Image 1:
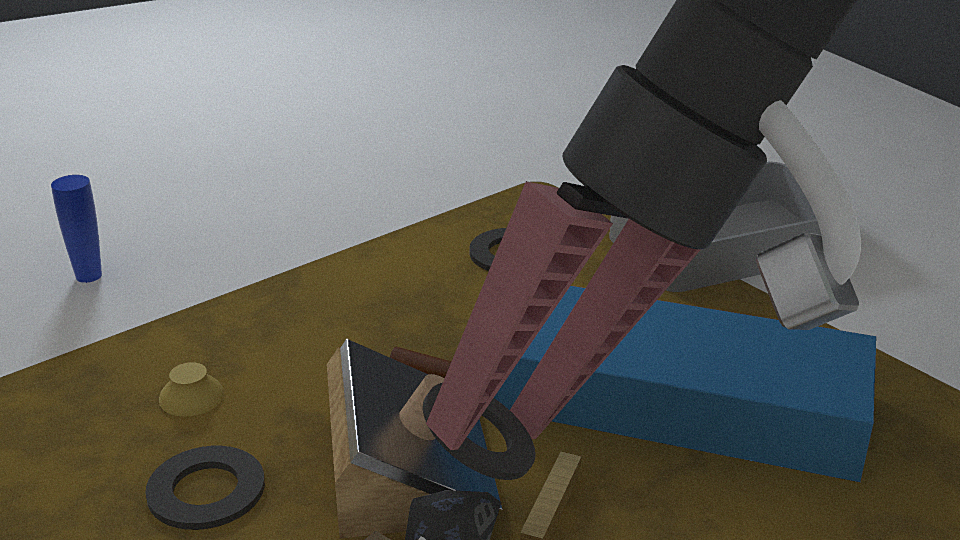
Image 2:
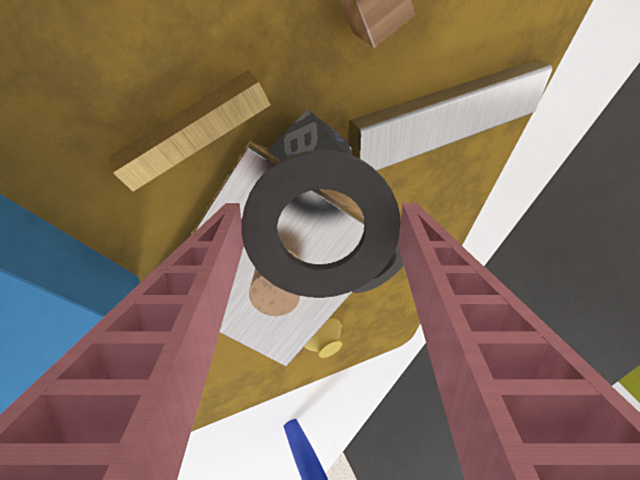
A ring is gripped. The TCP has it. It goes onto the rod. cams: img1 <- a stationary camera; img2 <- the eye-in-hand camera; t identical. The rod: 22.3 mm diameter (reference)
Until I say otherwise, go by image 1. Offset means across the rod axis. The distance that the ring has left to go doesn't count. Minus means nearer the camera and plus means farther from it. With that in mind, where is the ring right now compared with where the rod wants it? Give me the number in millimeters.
-35.1 mm
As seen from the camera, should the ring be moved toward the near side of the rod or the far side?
far
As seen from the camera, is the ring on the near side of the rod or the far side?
near
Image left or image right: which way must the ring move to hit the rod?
Image left
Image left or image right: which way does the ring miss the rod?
Image right
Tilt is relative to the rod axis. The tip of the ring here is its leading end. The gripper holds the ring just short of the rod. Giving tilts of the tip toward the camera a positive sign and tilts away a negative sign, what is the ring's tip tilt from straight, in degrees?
-3°
